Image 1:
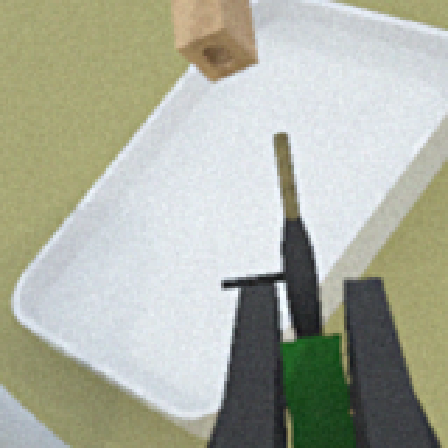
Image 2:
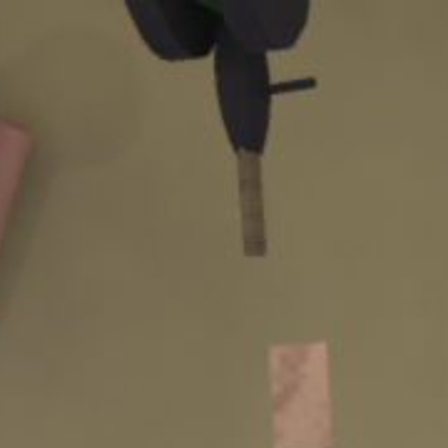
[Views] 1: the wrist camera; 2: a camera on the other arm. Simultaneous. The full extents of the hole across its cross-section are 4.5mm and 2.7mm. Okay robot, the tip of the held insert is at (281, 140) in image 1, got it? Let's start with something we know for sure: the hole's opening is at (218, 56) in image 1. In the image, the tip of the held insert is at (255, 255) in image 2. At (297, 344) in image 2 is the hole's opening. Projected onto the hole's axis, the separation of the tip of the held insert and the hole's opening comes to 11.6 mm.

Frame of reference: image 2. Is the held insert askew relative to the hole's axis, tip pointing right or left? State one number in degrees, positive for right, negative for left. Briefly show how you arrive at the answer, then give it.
Tip at (255, 255)
20 mm back along its center line: (243, 88)
If it were straight, that would be at (244, 88)
The difference has a component of 0.3 px left
At about 7.99 px/mm, that's 0.3 / 7.99 = 0.0 mm
Its rear end leans asin(0.0 / 20) = 0° that way
Answer: 0

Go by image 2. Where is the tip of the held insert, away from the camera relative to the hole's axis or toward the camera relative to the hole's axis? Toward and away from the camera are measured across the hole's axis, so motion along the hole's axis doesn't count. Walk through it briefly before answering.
Image 2: tip at (255, 255), hole at (297, 344)
Image 1: tip at (281, 140), hole at (218, 56)
Let g be the gap along the axis, d the offset away from image 2's camera, and s the offset to the right in image 2
s ≈ -4.6 mm
In image 2 it looks 11.6 mm out along the axis: 1.0 g - 0.02 d = 11.6
In image 1 it looks 11.0 mm out along the axis: 0.8 g + 0.53 d + 0.28 s = 11.0
Solving: g = 11.7 mm, d = 5.5 mm
Answer: away

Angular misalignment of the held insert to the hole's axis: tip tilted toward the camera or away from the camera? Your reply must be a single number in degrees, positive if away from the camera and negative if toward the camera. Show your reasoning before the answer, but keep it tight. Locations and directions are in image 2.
Tip at (255, 255)
20 mm back along its center line: (243, 88)
If it were straight, that would be at (244, 88)
The difference has a component of 0.3 px toward the camera
At about 2.01 px/mm, that's 0.3 / 2.01 = 0.1 mm
Its rear end leans asin(0.1 / 20) = 0° that way
Answer: 0
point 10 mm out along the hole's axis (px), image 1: (226, 122)
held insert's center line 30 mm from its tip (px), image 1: (311, 354)
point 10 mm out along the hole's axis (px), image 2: (292, 262)
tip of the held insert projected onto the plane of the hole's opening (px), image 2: (262, 347)
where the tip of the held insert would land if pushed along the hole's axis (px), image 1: (270, 64)

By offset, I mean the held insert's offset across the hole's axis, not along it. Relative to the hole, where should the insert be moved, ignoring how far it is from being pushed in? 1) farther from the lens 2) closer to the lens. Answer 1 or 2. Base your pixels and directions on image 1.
2

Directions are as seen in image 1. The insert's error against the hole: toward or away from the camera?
Away

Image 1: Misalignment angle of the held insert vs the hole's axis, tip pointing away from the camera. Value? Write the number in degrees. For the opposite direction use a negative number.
0
